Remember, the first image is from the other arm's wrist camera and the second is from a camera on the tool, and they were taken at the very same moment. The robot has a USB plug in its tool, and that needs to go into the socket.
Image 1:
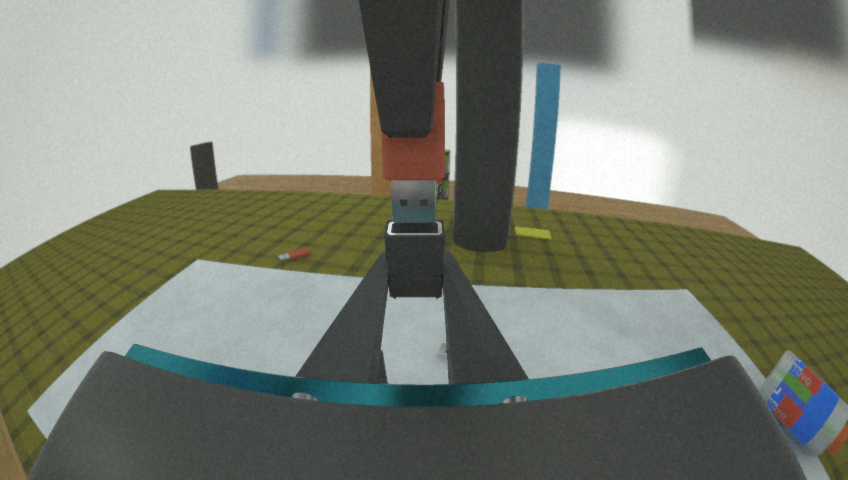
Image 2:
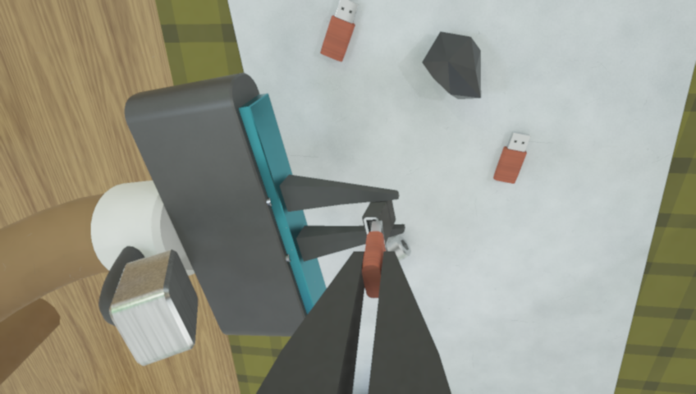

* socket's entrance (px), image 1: (414, 228)
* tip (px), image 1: (414, 220)
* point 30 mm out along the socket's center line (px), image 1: (413, 118)
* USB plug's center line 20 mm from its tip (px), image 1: (413, 148)
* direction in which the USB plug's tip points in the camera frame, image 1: [0.01, 0.92, 0.38]
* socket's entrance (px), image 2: (373, 231)
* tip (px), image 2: (378, 231)
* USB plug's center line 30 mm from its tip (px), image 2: (374, 271)
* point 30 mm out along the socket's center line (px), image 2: (353, 270)
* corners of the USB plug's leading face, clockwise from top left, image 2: (371, 221), (381, 220), (385, 242), (375, 243)
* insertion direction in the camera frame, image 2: [0.32, -0.48, 0.82]
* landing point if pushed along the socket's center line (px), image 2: (379, 230)
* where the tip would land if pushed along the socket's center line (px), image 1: (414, 222)
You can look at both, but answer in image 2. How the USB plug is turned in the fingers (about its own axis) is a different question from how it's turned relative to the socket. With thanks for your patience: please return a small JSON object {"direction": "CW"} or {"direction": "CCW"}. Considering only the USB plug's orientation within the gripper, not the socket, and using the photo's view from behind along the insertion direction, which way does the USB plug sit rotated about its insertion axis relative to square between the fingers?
{"direction": "CCW"}
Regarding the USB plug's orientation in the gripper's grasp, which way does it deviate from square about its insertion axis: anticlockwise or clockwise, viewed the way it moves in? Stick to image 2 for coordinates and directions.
Anticlockwise
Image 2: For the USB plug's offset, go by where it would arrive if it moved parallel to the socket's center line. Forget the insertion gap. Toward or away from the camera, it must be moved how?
Away from the camera
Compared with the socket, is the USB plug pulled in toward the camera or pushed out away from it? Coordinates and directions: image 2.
Pulled in
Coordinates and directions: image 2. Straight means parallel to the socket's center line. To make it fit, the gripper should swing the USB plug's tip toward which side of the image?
Right
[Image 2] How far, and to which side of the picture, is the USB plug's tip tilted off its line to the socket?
10° to the left
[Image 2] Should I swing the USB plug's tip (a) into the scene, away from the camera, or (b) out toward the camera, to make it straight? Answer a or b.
b
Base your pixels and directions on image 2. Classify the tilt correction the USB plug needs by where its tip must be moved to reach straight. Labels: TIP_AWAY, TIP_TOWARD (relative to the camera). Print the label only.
TIP_TOWARD
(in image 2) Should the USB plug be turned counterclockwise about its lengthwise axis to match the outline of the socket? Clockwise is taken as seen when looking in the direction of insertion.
yes
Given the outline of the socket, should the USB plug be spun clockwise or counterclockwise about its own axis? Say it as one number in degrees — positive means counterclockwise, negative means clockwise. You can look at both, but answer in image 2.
3
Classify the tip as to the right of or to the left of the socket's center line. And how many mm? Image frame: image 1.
0.0 mm
